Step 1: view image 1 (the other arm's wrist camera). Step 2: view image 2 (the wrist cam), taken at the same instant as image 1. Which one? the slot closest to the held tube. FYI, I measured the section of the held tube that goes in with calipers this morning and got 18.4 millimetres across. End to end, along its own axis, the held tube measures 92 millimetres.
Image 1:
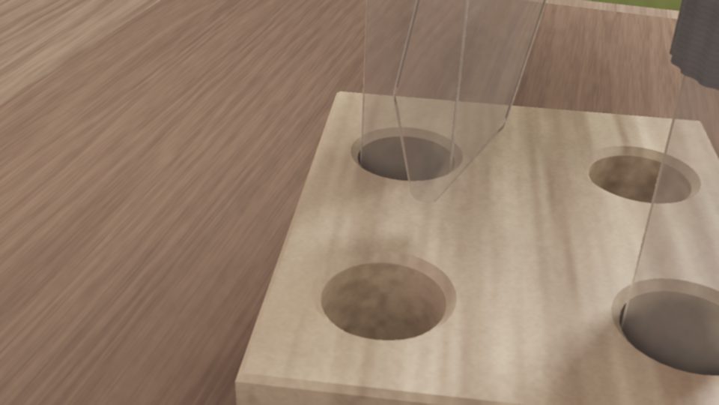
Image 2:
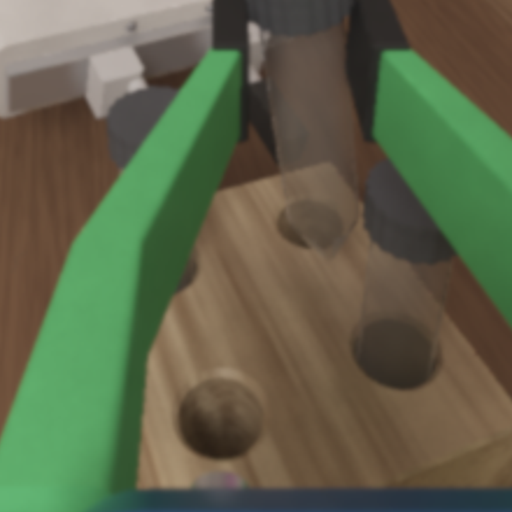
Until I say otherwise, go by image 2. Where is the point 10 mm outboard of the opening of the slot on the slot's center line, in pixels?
(312, 194)
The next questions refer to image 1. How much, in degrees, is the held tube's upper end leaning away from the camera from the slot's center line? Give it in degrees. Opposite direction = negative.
+1
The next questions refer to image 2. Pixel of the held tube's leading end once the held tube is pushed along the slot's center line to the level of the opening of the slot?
(326, 271)
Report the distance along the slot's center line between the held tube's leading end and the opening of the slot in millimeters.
6.9 mm
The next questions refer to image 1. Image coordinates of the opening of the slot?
(383, 292)
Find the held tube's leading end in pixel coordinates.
(424, 195)
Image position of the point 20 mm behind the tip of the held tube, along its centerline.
(455, 87)
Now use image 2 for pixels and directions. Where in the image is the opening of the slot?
(310, 220)
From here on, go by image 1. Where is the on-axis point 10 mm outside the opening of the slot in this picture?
(387, 238)
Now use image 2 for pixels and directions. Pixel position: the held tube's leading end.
(327, 253)
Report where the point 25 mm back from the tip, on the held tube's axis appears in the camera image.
(320, 188)
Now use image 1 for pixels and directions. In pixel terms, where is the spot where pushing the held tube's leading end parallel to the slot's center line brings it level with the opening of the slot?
(421, 229)
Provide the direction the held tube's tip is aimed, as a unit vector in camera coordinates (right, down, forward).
[-0.21, 0.84, 0.51]
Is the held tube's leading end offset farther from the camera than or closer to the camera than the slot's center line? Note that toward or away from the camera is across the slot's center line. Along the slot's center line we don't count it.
farther
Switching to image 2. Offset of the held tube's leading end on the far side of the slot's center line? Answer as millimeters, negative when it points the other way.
-18.2
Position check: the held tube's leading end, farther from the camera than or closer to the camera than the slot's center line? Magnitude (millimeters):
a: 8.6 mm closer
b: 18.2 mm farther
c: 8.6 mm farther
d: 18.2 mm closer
d
